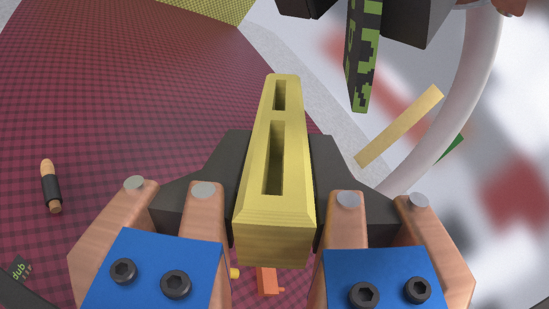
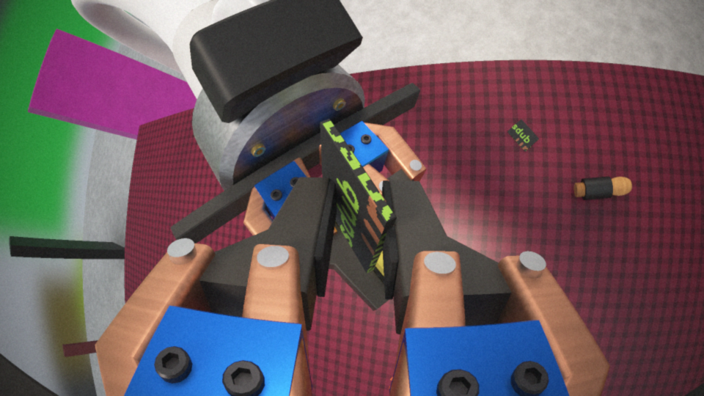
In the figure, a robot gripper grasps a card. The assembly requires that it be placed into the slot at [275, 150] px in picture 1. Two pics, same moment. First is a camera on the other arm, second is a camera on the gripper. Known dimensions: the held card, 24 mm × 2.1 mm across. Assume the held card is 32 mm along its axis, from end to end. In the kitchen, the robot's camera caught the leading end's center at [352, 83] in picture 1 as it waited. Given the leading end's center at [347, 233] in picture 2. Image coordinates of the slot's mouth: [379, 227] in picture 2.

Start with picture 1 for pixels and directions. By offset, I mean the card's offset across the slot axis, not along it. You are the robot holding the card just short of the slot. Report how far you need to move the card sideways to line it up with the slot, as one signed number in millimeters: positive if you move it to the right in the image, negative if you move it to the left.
-12.8 mm

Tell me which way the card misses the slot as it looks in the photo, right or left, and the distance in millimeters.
Right, 12.8 millimeters

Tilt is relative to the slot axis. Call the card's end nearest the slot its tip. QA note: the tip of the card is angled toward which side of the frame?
Right

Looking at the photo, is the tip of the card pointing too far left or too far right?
It's pointing too far right.

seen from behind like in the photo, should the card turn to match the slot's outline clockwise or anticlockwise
anticlockwise

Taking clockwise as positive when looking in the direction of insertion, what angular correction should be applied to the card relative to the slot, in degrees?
-9°

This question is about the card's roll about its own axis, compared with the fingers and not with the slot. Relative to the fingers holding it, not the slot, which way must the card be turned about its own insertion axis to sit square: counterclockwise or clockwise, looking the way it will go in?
Clockwise

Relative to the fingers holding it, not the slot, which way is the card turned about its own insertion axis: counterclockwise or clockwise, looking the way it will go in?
Counterclockwise
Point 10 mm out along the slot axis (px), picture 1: [277, 105]
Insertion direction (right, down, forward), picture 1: [-0.04, 0.80, 0.59]
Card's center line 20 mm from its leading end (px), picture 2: [351, 197]
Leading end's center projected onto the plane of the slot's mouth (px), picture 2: [346, 250]
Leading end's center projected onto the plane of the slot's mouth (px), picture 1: [337, 154]
